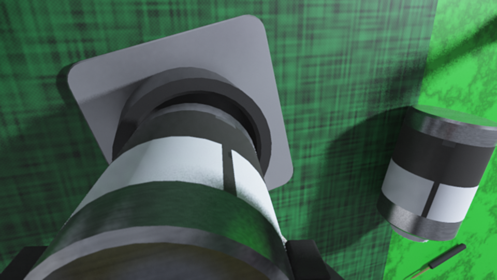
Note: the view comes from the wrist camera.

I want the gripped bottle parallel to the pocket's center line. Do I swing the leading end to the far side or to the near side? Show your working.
Leading end at (193, 164)
50 mm back along its center line: (183, 226)
If it were straight, that would be at (212, 224)
The difference has a component of 7.5 px to the near side
At about 2.32 px/mm, that's 7.5 / 2.32 = 3.2 mm
Its tail end leans asin(3.2 / 50) = 4° that way, so its leading end points to the far side
Final answer: near side

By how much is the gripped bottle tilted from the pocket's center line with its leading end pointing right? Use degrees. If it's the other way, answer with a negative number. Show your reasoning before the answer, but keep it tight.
Leading end at (193, 164)
50 mm back along its center line: (183, 226)
If it were straight, that would be at (212, 224)
The difference has a component of 28.6 px left
At about 2.94 px/mm, that's 28.6 / 2.94 = 9.7 mm
Its tail end leans asin(9.7 / 50) = 11° that way, so its leading end points right
Final answer: 11

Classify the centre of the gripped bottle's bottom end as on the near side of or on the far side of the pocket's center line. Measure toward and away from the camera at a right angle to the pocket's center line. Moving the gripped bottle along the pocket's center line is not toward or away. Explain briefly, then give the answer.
Leading end at (193, 164), pocket at (198, 157)
Gap along the axis ≈ 17.3 mm
Pushed straight in, it lands at (188, 150)
Its miss has a component of 9.2 px to the near side
Scale that way ≈ 1.64 px/mm
Offset = 9.2 / 1.64 = 5.6 mm
Final answer: near side

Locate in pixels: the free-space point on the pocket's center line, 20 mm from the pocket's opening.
(204, 173)

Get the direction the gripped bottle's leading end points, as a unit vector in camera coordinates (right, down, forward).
[-0.10, -0.36, 0.93]

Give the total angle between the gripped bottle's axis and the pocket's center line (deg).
12 deg

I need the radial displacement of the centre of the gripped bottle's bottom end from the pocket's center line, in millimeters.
6.6 mm
